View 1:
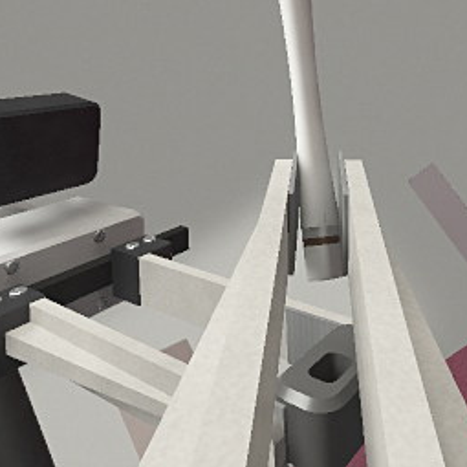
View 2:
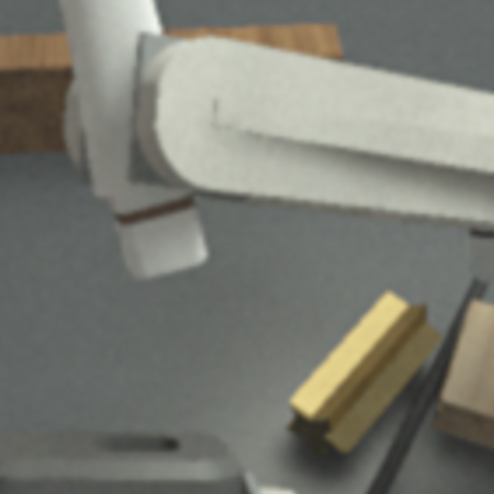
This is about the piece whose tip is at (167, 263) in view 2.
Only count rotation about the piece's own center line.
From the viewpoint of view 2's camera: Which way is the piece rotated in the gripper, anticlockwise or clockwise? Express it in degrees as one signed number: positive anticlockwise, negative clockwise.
-29.7
